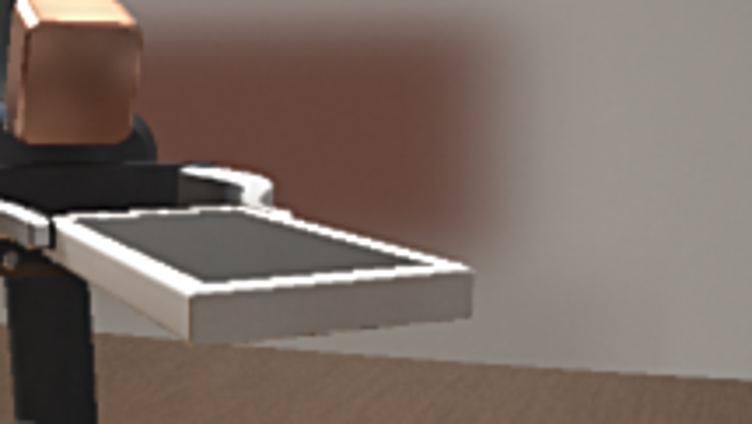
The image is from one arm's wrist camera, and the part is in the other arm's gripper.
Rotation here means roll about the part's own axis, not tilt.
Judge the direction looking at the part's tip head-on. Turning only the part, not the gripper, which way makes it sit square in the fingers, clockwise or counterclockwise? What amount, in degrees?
2° clockwise
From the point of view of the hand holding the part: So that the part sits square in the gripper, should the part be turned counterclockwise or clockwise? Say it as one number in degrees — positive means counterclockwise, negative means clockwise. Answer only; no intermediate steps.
+2
